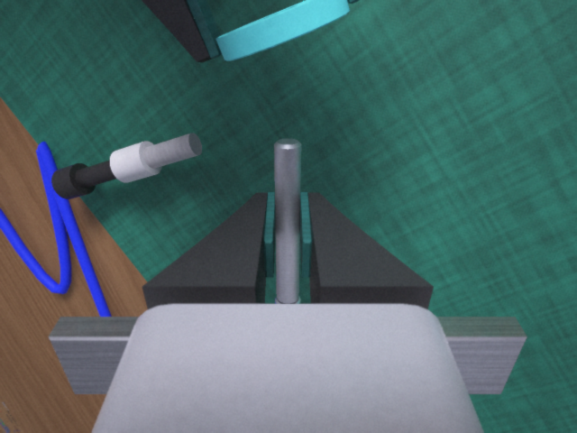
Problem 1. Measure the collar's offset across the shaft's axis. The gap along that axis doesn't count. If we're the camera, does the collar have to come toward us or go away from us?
away from us

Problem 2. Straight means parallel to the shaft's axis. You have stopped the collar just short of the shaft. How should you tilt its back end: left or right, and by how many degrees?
Right, 20°
